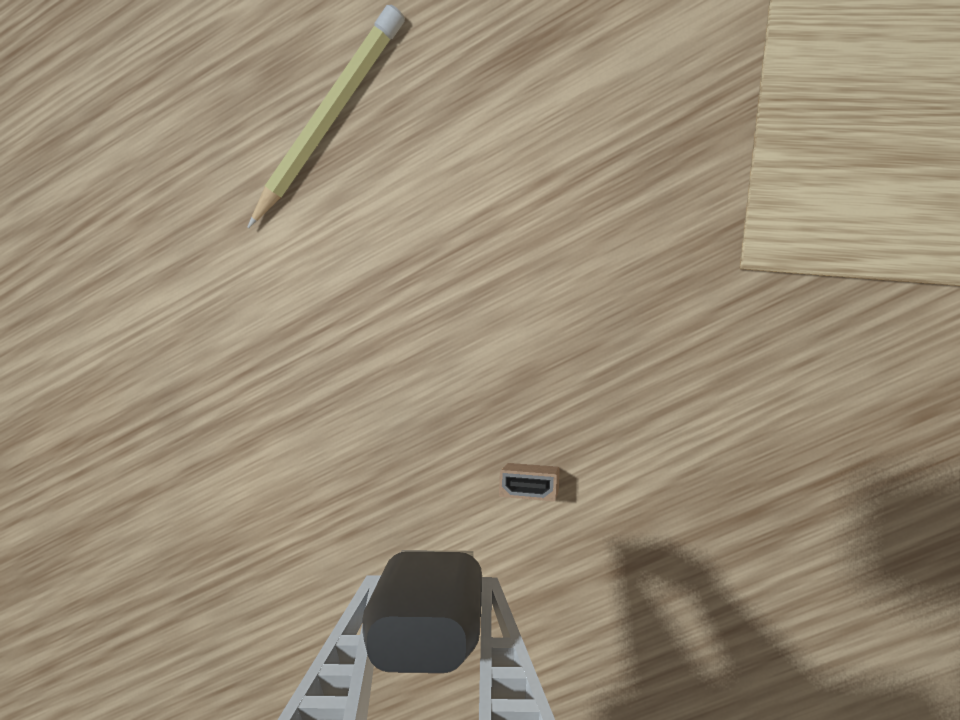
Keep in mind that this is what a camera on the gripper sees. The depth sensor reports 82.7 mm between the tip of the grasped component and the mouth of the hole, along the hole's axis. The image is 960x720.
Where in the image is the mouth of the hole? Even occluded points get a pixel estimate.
(527, 485)

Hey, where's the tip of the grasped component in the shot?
(437, 561)

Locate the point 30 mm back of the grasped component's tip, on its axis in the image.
(420, 629)

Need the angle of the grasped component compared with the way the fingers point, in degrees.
37 deg

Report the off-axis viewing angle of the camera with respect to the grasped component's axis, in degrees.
19 deg

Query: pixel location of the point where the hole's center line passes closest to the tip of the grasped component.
(478, 566)

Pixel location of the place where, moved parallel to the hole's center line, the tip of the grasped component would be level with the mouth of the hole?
(502, 482)

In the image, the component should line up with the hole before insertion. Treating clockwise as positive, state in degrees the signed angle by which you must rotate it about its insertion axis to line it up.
+2°

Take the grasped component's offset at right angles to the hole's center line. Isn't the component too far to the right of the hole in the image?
No

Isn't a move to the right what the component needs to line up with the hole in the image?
Yes

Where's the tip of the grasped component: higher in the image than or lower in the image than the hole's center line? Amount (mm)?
higher, 1 mm

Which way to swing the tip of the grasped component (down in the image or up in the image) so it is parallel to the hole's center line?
down

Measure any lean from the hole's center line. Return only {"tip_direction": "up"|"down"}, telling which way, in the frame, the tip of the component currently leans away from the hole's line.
{"tip_direction": "up"}

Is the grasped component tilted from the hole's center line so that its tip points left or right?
left
